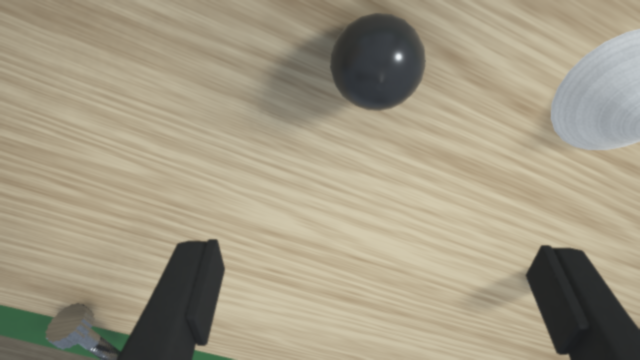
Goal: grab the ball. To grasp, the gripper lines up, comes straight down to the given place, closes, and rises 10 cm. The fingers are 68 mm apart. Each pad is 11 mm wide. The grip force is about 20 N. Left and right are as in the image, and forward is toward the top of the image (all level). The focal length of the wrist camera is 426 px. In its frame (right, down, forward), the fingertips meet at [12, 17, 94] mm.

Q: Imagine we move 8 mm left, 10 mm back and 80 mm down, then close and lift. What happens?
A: A finger catches its edge, and pushes it aside.

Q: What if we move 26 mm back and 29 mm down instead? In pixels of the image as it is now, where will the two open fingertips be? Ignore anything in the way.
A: [253, 233] and [472, 237]

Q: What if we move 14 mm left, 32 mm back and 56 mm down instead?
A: [229, 187] and [413, 190]

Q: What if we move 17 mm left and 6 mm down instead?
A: [153, 230] and [445, 235]

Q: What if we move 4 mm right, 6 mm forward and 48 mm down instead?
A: [264, 112] and [496, 114]

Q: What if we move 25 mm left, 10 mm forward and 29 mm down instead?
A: [143, 138] and [405, 141]

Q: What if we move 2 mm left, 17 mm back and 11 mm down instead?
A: [231, 260] and [486, 265]

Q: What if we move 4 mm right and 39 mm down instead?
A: [261, 148] and [498, 151]
